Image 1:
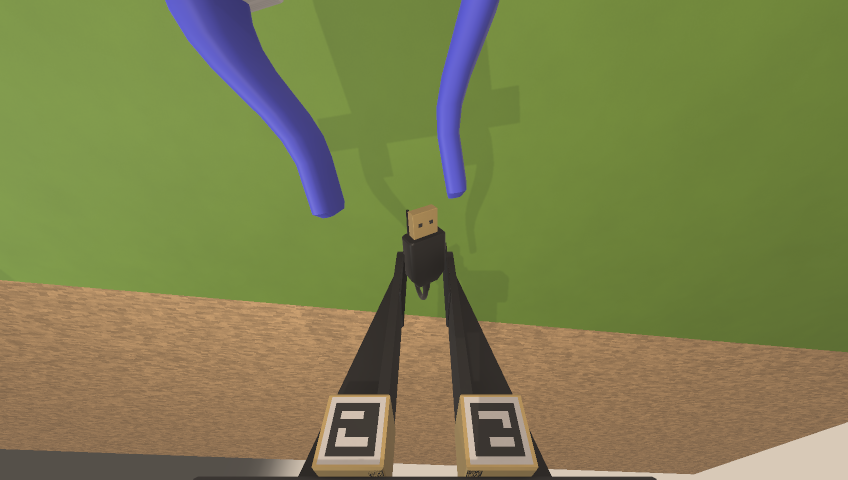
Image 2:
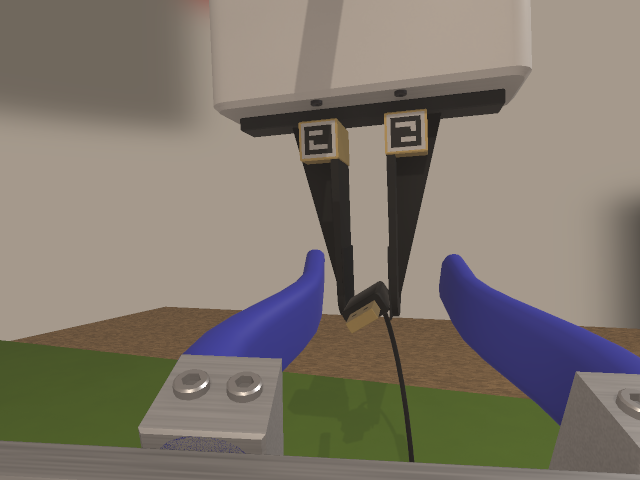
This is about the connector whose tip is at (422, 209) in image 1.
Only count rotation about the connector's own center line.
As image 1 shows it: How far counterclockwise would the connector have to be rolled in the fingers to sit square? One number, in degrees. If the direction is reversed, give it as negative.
-31
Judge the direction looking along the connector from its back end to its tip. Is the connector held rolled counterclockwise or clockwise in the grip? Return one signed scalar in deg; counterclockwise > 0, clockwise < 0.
-31
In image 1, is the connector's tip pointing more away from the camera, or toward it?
toward
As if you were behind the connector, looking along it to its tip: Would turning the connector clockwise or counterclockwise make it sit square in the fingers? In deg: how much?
counterclockwise, 31°
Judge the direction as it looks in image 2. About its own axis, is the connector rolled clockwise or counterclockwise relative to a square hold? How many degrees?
counterclockwise, 31°
